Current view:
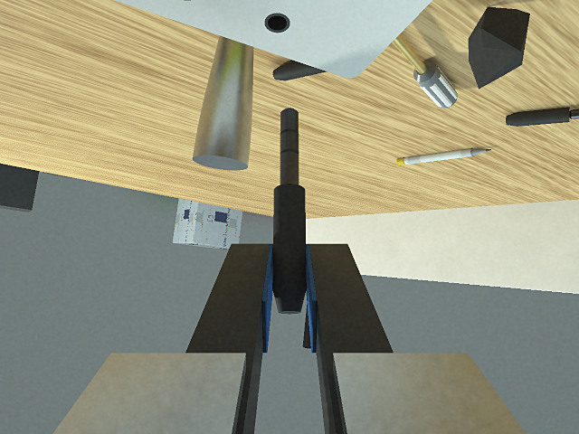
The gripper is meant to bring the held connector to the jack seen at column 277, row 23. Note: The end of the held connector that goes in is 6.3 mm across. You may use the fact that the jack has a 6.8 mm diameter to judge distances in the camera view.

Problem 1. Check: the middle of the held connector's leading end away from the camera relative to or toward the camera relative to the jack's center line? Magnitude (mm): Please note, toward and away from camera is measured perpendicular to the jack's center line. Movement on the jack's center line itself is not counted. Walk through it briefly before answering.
Tip at (289, 111), jack at (277, 23)
Gap along the axis ≈ 29.3 mm
Pushed straight in, it lands at (289, 44)
Its miss has a component of 21.1 px away from the camera
Scale that way ≈ 2.06 px/mm
Offset = 21.1 / 2.06 = 10.2 mm
Answer: Away, 10.2 mm
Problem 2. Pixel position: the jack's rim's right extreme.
(286, 23)
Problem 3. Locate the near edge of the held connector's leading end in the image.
(289, 107)
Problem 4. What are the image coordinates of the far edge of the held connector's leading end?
(289, 114)
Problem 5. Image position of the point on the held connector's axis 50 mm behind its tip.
(289, 249)
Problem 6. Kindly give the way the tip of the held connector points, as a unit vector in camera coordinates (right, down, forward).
[0.00, -0.94, 0.34]
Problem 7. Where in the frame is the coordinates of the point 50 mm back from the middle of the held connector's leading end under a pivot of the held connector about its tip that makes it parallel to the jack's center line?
(289, 249)
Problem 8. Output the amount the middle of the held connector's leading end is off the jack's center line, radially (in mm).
11.1 mm
